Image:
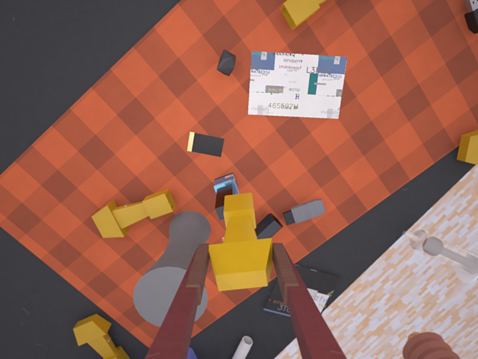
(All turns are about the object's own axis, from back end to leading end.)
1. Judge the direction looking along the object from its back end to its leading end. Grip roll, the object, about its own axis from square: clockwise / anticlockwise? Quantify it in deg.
anticlockwise, 7°
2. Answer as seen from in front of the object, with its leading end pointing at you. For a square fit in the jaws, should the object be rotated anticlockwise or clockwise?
anticlockwise
